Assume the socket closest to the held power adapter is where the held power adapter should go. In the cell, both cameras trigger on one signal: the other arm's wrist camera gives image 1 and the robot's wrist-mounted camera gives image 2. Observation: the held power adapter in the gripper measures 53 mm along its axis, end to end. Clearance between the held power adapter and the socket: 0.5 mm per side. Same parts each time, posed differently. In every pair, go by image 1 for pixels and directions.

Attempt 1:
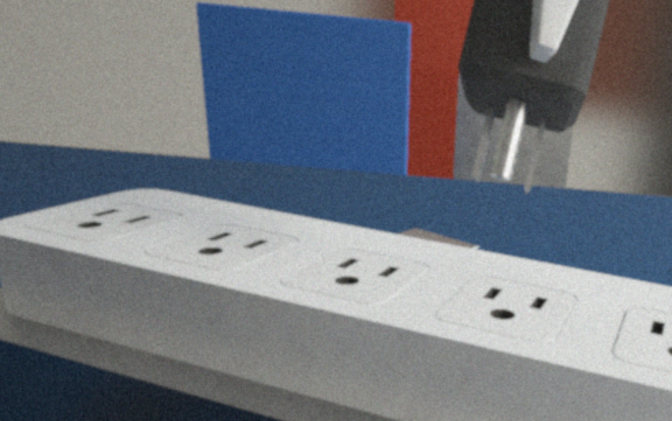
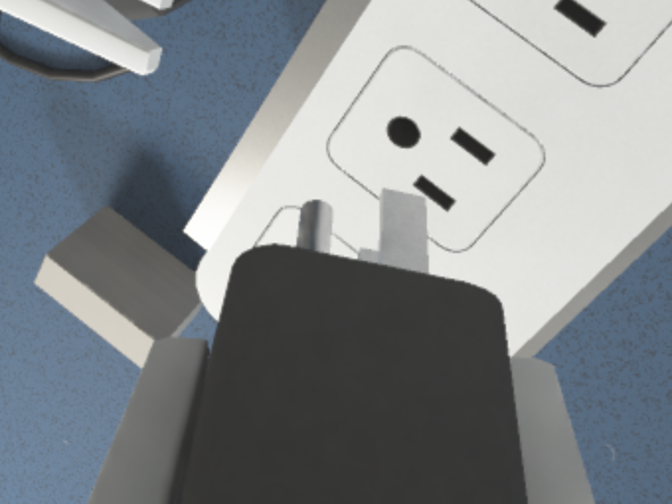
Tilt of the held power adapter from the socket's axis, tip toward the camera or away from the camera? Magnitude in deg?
22° toward
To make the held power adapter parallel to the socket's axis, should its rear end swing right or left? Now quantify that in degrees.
8° left

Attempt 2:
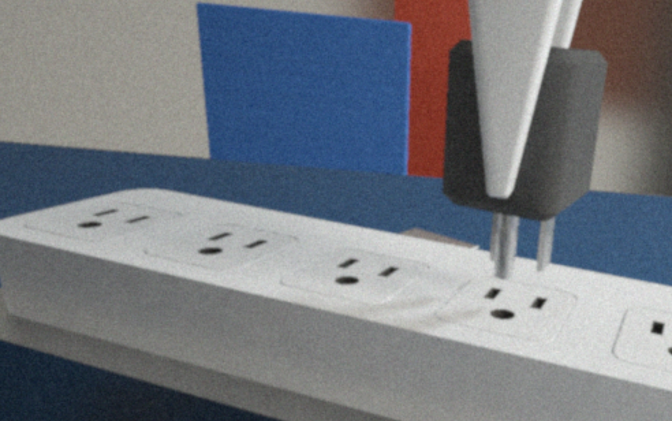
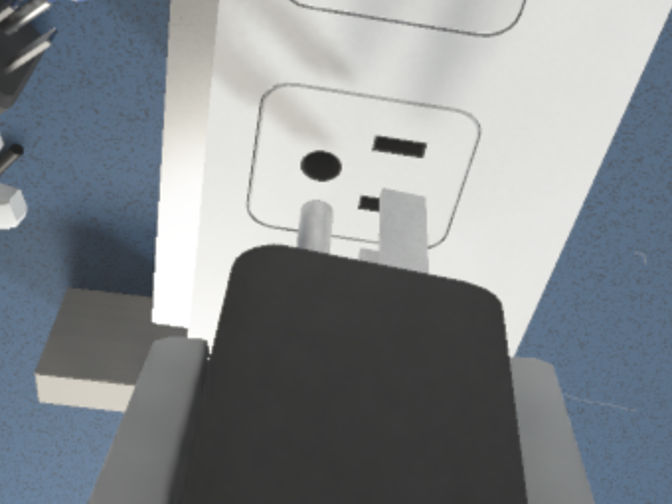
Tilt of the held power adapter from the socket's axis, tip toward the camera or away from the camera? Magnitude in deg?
0°
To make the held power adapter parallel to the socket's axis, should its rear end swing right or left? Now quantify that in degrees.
0°

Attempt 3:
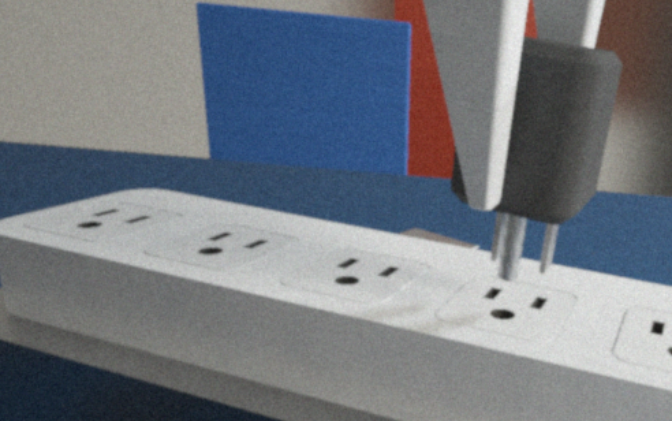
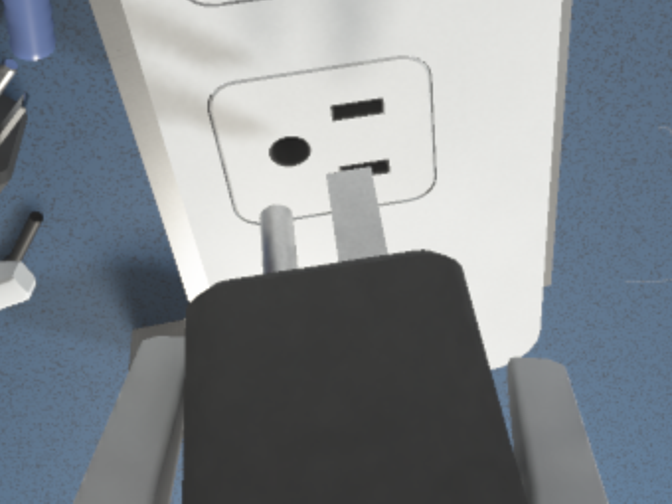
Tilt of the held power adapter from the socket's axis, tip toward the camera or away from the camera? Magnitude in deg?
1° away
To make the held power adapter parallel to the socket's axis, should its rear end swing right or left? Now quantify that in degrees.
3° left

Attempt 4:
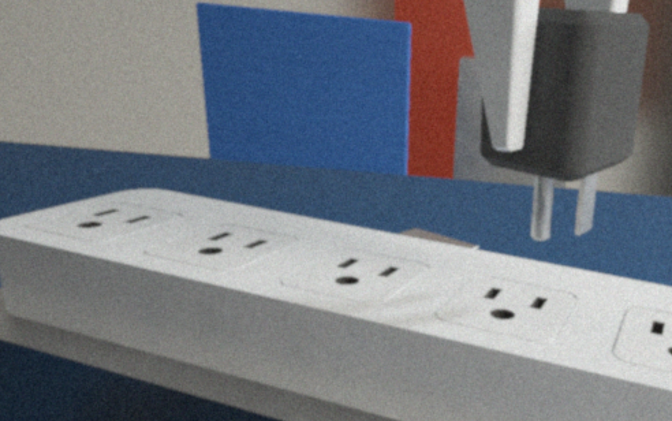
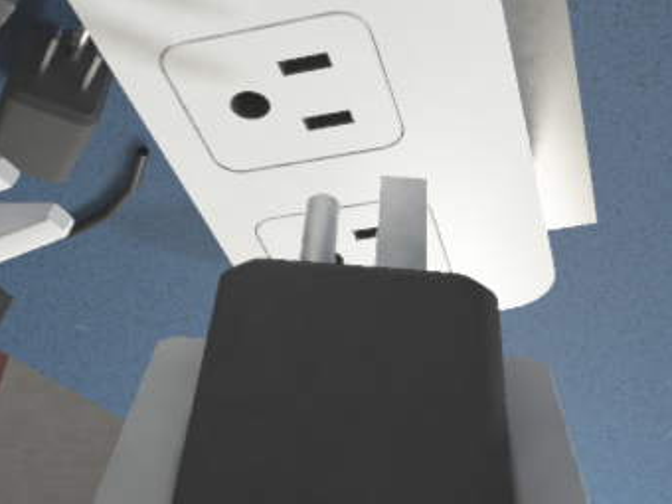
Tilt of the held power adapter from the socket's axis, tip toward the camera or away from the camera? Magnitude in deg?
3° away
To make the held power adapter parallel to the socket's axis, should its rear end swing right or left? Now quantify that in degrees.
2° right
